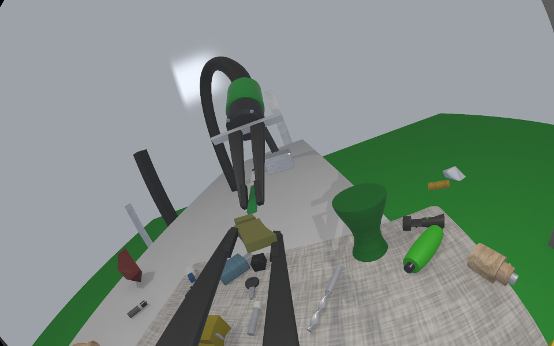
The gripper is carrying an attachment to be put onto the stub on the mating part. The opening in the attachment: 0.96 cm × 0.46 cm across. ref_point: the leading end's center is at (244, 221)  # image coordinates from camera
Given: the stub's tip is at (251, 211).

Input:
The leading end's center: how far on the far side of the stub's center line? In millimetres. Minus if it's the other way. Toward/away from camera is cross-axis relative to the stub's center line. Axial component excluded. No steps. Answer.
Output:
3.4
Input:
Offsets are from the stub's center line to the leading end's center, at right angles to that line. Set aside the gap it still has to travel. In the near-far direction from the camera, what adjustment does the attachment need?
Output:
Move it nearer the camera.
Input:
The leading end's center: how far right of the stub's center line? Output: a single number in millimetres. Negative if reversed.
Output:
-5.6
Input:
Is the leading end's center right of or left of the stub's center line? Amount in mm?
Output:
Left, 5.6 mm
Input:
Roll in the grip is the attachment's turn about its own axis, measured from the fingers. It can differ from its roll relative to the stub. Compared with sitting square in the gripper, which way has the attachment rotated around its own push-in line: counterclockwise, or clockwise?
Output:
It has rotated counterclockwise, by 13 degrees.
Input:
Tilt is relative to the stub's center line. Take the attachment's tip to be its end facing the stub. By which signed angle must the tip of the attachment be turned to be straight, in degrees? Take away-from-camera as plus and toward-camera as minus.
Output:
-13°
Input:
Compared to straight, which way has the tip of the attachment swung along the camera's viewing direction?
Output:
Away from the camera
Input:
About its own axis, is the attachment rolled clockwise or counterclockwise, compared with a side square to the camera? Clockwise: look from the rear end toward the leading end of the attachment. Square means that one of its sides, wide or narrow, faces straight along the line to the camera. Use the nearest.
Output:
Clockwise
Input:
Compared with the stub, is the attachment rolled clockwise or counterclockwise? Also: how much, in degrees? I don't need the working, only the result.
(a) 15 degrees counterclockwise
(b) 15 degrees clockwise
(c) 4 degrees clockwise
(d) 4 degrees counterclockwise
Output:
b
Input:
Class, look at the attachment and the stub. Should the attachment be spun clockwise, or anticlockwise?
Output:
anticlockwise
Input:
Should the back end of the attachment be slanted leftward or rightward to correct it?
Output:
It should be slanted leftward.
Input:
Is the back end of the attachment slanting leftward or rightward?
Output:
It slants rightward.
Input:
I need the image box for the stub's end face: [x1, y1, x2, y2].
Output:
[246, 208, 257, 215]
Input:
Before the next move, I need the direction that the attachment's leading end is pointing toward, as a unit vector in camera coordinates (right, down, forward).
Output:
[-0.44, -0.14, 0.89]
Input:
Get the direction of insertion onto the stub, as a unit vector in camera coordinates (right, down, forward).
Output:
[-0.08, -0.31, 0.95]
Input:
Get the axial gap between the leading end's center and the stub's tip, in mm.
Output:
14.2 mm
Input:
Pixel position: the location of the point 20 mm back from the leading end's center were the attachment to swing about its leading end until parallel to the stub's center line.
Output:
(242, 235)
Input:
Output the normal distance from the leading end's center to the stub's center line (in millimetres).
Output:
6.6 mm
